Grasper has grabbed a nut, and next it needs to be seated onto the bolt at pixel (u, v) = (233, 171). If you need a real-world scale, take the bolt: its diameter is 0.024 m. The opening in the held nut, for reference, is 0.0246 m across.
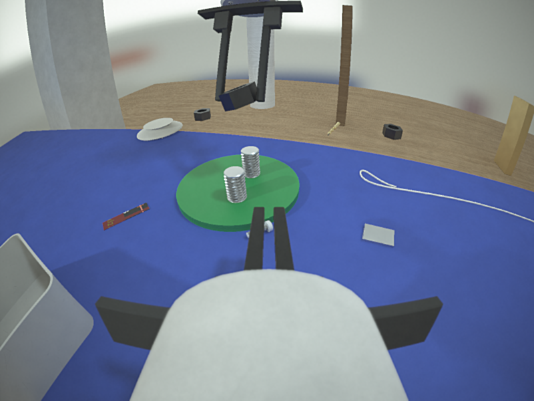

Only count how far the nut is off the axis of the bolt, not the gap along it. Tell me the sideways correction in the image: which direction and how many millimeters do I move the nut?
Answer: Left, 16.9 mm

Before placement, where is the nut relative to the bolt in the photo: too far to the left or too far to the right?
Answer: It's too far to the right.

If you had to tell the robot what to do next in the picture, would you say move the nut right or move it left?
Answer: I'd say move it left.

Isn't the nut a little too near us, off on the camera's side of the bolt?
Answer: No

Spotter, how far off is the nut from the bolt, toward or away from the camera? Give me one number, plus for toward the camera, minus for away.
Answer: -41.7 mm

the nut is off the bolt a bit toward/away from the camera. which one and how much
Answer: away, 41.7 mm

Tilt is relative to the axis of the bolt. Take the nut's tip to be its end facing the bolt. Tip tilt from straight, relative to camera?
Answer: 7.7° toward the camera.

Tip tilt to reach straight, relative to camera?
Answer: 7.7° away from the camera.

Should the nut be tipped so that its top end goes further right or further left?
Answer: right
